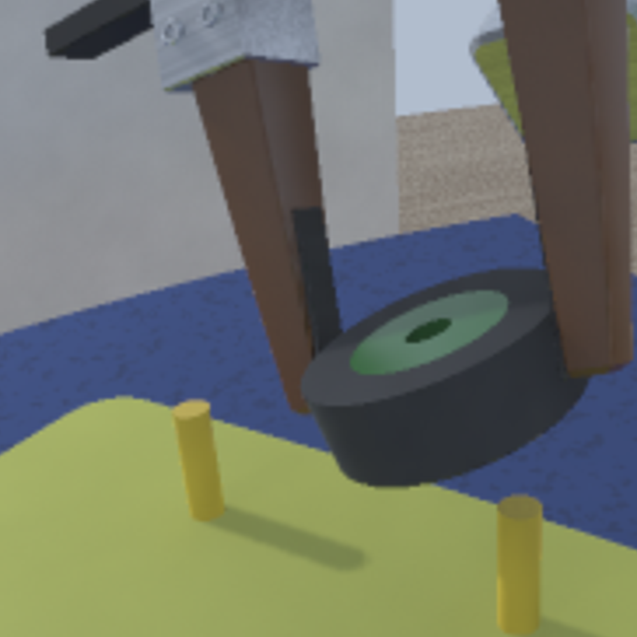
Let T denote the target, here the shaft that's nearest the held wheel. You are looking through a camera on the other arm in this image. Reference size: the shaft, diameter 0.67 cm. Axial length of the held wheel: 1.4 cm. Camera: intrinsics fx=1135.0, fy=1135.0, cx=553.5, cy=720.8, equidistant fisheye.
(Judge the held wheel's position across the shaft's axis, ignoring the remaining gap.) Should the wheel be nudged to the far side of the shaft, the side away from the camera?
No
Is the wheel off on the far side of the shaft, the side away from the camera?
Yes
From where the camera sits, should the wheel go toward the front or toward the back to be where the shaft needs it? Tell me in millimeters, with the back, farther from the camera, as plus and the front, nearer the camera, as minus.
-3.4 mm
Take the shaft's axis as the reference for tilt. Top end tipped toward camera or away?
away
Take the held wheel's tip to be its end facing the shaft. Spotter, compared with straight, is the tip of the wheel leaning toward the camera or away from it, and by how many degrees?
Toward the camera, 2°
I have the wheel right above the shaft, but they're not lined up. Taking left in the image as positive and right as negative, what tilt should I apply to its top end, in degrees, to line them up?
-20°
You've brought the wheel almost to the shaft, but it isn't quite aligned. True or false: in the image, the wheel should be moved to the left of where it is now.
False
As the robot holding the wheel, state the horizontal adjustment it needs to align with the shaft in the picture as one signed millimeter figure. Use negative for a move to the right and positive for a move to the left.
-8.0 mm
